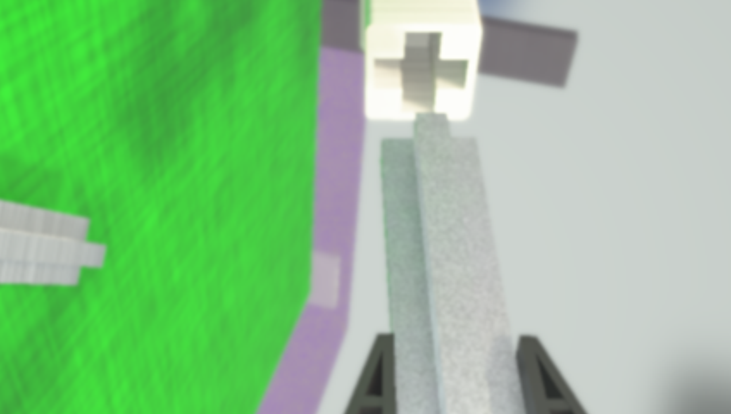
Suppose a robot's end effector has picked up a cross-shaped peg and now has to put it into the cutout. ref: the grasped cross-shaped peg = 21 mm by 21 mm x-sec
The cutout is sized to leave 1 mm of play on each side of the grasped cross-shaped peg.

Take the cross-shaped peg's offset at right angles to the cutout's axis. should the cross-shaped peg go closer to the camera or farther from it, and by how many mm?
closer to the camera, 2.4 mm

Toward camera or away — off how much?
2.4 mm away from the camera.

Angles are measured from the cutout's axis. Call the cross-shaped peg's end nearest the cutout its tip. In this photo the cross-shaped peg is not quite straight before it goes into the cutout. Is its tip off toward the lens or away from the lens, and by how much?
Toward the lens, 2°

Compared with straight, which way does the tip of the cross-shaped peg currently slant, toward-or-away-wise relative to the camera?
Toward the camera

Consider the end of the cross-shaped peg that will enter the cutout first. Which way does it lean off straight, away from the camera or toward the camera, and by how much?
Toward the camera, 2°
